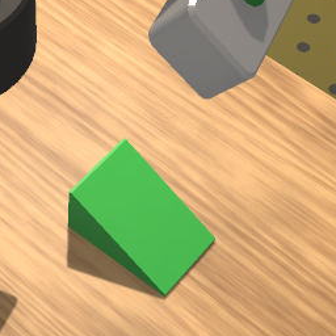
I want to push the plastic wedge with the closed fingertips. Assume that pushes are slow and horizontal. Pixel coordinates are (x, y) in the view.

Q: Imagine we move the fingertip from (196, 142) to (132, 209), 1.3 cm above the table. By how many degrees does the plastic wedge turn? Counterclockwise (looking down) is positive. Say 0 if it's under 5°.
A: 0
